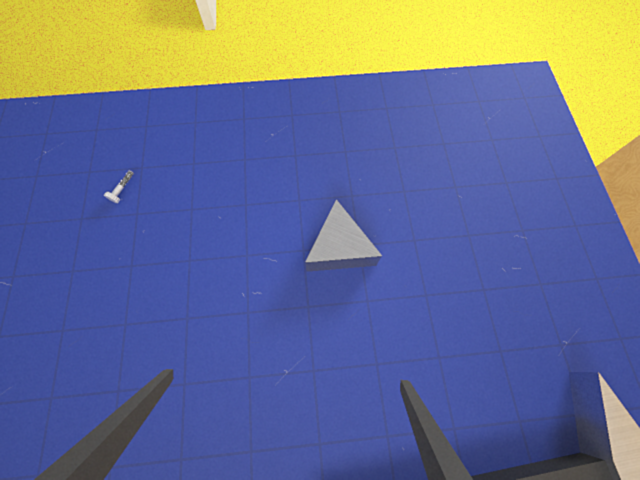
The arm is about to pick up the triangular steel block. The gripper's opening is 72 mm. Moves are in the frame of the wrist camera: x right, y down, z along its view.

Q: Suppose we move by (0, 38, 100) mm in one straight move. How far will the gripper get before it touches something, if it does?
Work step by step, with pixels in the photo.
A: Path of the gripper's tip: (286, 379) to (301, 374)
Height above the table: 154 mm to 47 mm
Nothing is in the way.
Answer: All the way
